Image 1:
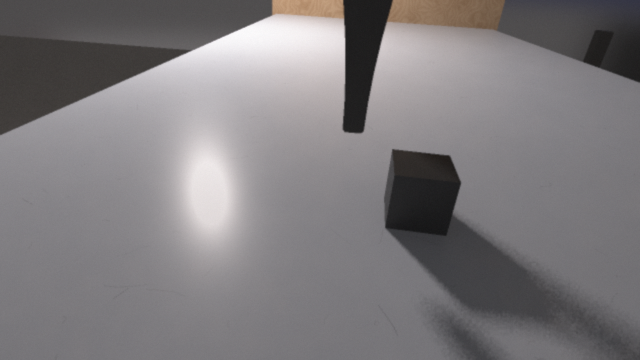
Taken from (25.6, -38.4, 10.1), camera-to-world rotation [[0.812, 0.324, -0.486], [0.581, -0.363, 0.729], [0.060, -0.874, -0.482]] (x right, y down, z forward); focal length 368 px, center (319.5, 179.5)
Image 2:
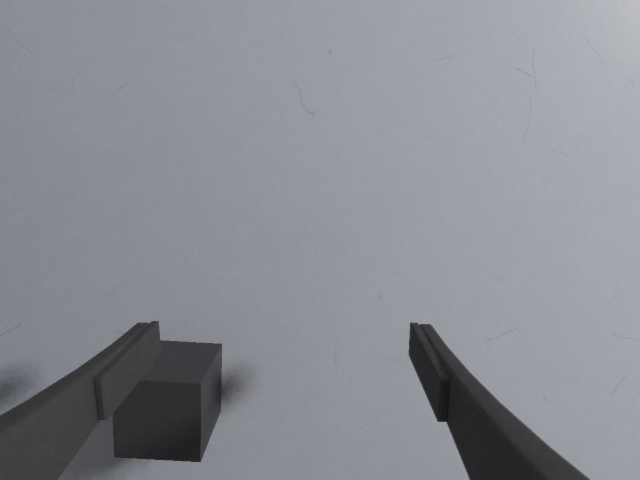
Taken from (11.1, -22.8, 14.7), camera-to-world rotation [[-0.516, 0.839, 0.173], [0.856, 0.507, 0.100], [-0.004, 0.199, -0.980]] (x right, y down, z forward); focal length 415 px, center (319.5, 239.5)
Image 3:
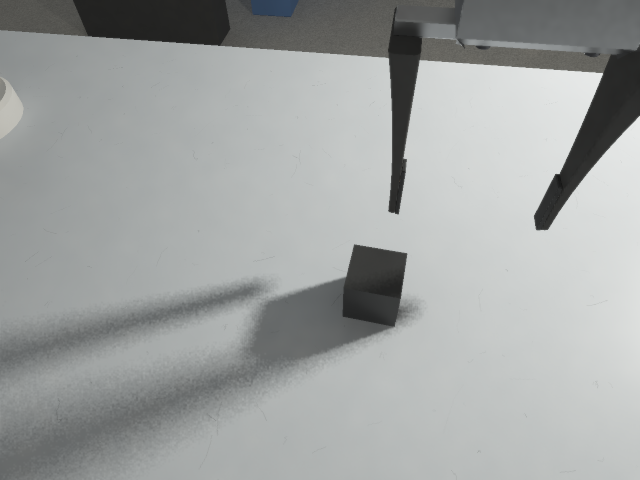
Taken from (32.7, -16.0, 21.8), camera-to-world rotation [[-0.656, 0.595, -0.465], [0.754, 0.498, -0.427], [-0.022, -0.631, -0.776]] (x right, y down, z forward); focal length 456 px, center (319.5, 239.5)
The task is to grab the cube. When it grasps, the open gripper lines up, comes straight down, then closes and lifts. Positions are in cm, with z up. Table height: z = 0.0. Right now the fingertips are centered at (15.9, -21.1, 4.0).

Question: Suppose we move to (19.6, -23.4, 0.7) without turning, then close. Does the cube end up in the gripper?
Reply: Yes.

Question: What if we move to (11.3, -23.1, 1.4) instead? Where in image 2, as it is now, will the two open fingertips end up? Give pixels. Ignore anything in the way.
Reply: (199, 154) and (419, 155)

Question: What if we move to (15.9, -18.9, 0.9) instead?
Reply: (248, 329) and (442, 330)

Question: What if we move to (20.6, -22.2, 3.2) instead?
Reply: (70, 431) and (290, 432)

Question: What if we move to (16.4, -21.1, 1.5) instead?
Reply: (181, 318) and (384, 319)

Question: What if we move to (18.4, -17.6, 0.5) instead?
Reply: (247, 395) and (430, 396)

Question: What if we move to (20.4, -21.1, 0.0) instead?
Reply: (147, 386) and (323, 387)
